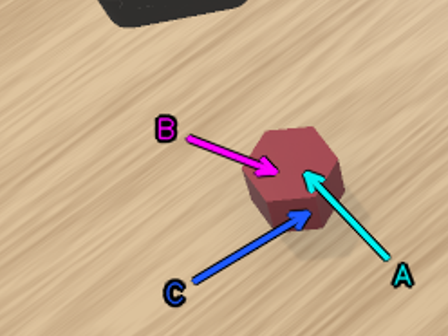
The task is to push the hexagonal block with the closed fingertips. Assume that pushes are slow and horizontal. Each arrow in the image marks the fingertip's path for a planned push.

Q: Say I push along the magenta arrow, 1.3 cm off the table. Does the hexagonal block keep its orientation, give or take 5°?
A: Yes.
